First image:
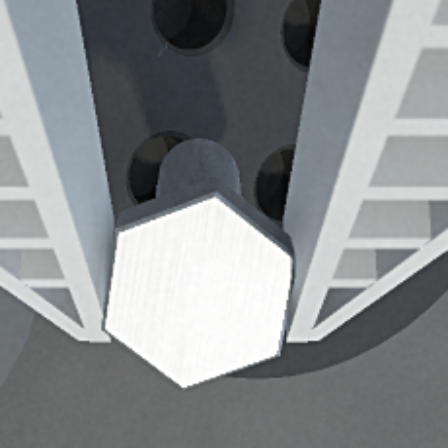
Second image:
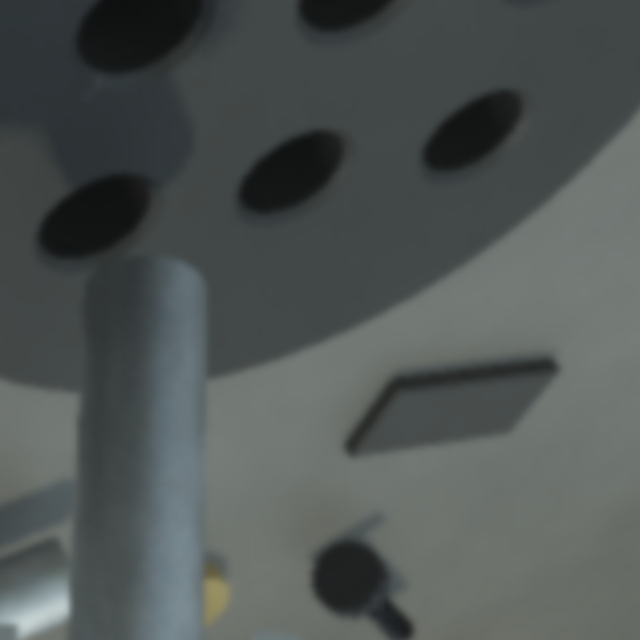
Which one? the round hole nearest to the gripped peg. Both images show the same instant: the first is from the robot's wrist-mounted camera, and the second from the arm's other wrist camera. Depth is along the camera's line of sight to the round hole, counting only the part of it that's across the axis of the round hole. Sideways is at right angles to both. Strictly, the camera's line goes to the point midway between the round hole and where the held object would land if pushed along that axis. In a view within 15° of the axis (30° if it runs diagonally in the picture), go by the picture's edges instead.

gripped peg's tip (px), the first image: [198, 177]
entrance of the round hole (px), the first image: [167, 175]
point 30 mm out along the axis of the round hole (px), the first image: [250, 215]
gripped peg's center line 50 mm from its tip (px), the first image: [198, 266]
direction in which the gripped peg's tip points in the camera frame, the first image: [0.00, -0.30, 0.95]
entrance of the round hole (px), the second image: [98, 224]
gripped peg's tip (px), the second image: [145, 292]
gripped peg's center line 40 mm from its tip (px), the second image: [135, 632]
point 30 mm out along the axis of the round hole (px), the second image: [217, 436]
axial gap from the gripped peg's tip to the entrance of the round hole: 11.9 mm
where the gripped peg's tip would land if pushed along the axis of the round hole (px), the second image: [100, 211]
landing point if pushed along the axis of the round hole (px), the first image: [168, 164]
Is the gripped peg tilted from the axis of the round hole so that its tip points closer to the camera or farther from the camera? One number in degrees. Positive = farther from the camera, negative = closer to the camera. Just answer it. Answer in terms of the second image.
9
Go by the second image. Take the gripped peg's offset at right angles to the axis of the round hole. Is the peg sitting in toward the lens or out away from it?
in
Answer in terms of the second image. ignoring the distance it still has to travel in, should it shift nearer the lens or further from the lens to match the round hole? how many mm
further from the lens, 1.9 mm
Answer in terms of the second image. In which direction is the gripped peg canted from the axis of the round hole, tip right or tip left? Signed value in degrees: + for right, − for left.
25
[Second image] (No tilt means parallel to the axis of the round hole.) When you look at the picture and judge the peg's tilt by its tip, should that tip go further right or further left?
The tip should go further left.
